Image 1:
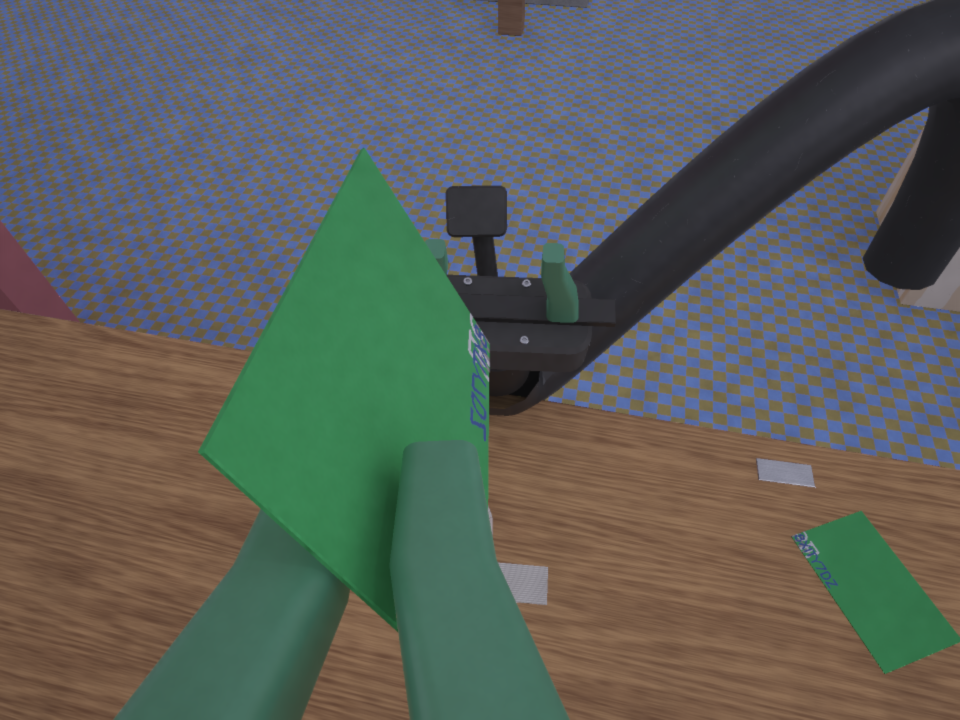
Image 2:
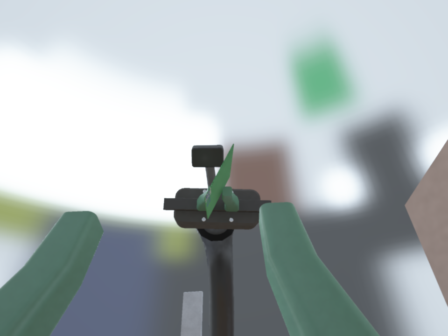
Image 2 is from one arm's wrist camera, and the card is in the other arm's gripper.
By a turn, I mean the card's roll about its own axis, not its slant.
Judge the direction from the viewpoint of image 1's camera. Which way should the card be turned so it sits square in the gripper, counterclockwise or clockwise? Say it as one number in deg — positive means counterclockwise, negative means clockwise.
-26

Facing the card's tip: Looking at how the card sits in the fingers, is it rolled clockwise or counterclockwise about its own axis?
clockwise

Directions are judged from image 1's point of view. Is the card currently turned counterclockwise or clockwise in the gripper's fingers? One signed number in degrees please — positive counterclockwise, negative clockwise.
26

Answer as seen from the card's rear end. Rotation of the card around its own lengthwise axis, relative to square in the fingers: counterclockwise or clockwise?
counterclockwise
